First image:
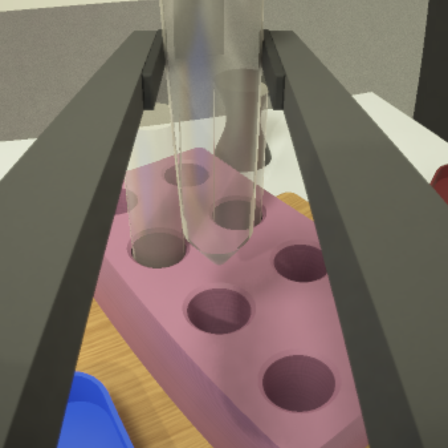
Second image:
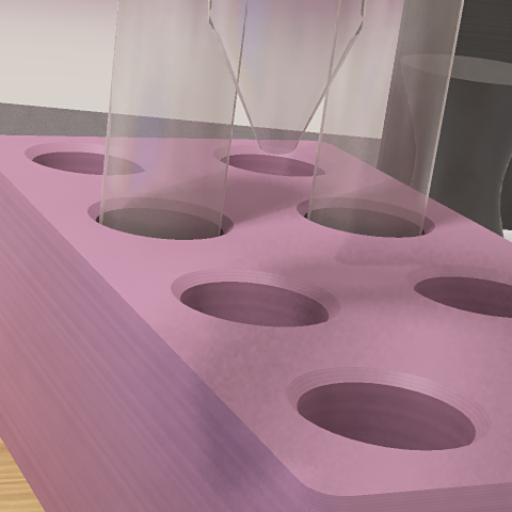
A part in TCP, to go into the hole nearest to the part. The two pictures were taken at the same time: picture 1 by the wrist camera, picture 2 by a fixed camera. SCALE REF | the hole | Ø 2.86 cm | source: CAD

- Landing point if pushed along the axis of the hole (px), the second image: [257, 292]
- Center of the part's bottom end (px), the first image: [219, 258]
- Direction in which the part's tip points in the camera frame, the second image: [-0.01, 0.79, 0.61]
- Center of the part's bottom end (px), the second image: [277, 145]
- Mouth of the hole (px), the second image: [255, 296]
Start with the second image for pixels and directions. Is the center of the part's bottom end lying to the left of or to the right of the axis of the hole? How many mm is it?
0.2 mm right
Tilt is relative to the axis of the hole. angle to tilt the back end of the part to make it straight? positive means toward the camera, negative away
-14°
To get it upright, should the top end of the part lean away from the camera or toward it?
away
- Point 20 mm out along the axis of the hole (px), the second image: [269, 194]
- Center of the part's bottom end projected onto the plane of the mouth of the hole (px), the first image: [218, 303]
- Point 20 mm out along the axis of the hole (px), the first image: [219, 276]
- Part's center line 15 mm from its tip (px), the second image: [282, 69]
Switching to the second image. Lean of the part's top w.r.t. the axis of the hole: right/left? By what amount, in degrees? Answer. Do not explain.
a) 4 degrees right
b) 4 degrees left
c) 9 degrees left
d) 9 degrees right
b
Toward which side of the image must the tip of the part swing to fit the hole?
Left
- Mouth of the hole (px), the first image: [219, 307]
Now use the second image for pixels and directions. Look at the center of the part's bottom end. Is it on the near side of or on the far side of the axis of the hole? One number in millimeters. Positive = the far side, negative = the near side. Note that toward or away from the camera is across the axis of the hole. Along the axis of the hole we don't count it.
2.8
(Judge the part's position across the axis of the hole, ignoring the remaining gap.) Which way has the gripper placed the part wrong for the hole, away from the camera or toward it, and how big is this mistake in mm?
Away from the camera, 2.8 mm.
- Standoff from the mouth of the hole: 28.4 mm
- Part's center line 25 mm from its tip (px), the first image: [218, 223]
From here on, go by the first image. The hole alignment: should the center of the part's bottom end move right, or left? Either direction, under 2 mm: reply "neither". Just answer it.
neither
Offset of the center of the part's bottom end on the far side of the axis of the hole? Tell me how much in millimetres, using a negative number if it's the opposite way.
2.8
